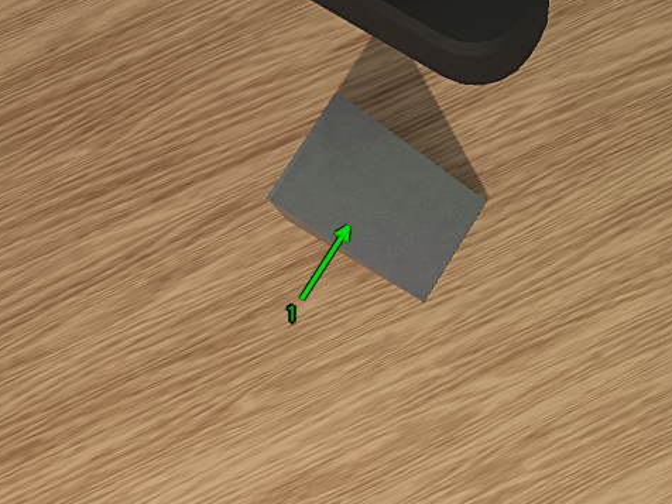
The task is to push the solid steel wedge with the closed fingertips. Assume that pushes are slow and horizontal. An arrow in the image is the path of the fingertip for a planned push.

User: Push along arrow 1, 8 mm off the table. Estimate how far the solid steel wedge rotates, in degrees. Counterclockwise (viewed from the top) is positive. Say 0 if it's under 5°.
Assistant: 0

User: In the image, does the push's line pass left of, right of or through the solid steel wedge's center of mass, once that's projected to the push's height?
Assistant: Through it

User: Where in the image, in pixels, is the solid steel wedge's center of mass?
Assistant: (362, 191)

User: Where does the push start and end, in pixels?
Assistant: From (302, 298) to (347, 227)
